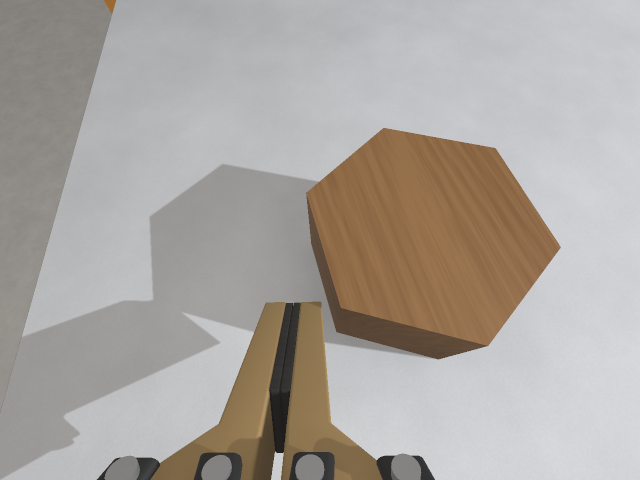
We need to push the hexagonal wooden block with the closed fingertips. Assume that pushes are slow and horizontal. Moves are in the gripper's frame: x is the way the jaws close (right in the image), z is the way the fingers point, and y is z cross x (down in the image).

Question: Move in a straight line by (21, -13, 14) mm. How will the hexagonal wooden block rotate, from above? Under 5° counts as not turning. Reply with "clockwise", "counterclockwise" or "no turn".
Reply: no turn

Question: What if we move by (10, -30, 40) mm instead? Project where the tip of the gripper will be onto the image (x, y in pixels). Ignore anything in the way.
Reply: (323, 207)

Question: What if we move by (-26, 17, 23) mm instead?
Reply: (237, 329)
